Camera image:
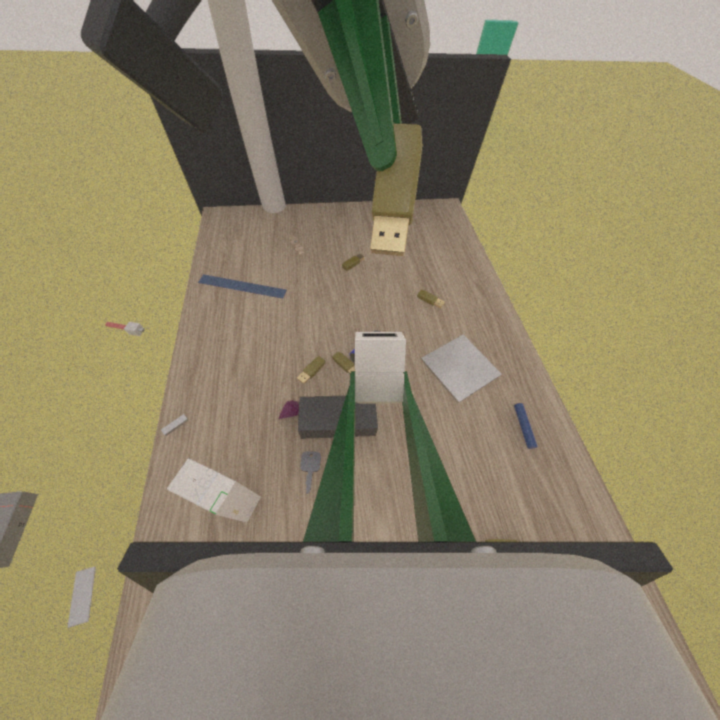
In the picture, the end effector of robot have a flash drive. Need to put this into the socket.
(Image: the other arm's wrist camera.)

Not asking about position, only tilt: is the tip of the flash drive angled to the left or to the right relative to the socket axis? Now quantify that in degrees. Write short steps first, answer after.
Tip at (387, 253)
30 mm back along its center line: (398, 168)
If it were straight, that would be at (390, 154)
The difference has a component of 9.7 px to the right
At about 2.97 px/mm, that's 9.7 / 2.97 = 3.3 mm
Its back end leans asin(3.3 / 30) = 6° that way, so its tip points to the left
Answer: 6° left

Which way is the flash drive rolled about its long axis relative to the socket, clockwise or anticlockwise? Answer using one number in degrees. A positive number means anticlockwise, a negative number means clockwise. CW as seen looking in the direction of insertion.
-8

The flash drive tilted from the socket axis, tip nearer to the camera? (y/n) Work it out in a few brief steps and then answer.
If it were straight, the flash drive would be seen about 90° from end-on
It's seen about 108° from end-on
Its back end leans 108 - 90 = 18° further from the camera, so its tip points nearer to the camera
Answer: yes

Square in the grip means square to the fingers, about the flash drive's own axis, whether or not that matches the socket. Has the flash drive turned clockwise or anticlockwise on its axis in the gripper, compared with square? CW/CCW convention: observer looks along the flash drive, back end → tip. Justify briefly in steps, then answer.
Across its tip, its midline runs from (370, 251) to (404, 254)
Square in the fingers, that would run from (371, 253) to (403, 252)
So it's rolled about 17° anticlockwise
Answer: anticlockwise

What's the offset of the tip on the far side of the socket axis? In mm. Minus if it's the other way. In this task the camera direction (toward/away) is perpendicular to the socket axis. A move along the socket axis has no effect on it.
0.7
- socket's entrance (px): (379, 335)
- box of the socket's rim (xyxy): [363, 333, 396, 336]
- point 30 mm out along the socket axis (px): (381, 252)
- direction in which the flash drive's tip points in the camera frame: [-0.13, 0.99, 0.03]
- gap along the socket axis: 29.9 mm
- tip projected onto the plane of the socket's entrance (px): (385, 334)
